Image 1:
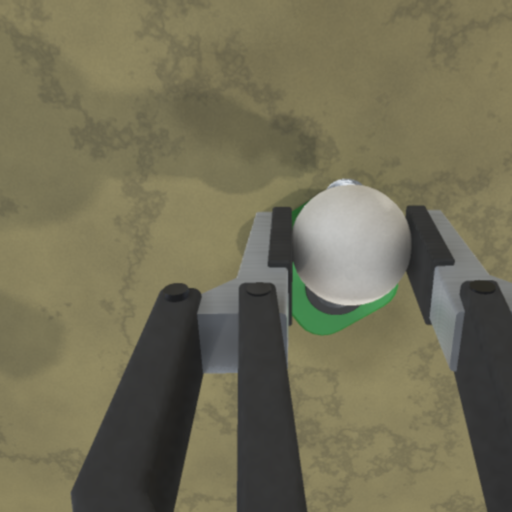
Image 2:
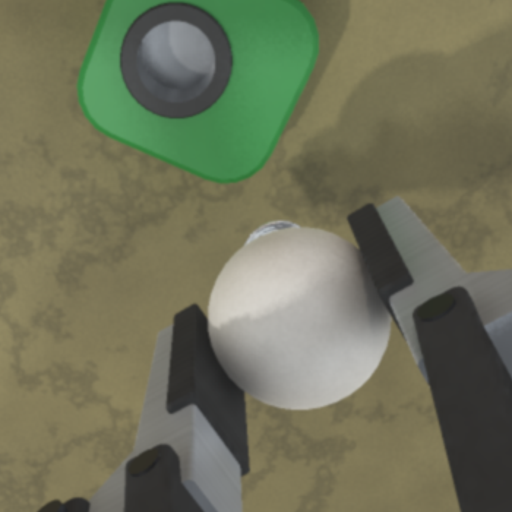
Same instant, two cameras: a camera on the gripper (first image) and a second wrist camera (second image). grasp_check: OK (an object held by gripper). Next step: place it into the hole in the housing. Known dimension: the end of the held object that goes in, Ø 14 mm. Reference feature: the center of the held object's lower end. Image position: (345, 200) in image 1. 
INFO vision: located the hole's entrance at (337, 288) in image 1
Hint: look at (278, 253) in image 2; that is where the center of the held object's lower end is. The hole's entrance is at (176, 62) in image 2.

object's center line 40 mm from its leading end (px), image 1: (352, 260)
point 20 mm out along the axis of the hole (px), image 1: (340, 319)
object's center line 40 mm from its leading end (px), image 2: (305, 341)
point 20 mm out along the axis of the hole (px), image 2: (172, 81)
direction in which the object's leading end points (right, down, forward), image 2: [-0.03, -0.42, 0.91]
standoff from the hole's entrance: 16.3 mm
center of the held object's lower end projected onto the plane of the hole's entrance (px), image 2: (272, 225)
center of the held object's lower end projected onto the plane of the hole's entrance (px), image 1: (342, 182)
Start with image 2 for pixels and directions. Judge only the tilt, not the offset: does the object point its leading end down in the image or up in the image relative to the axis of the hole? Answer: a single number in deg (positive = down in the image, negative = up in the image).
1.1
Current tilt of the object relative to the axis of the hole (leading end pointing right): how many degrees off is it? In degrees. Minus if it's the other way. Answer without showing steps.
-1.7
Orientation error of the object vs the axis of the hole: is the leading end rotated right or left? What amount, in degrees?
left, 1.7°
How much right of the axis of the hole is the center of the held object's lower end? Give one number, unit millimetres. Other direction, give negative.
19.9
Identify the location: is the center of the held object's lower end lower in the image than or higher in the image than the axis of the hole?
lower
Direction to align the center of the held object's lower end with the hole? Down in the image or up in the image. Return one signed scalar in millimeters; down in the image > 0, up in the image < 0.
-33.2
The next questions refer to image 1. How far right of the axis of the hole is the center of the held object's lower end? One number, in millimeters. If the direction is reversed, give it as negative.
6.9
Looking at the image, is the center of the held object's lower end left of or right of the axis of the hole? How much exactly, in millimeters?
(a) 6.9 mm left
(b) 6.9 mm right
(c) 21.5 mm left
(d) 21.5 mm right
b
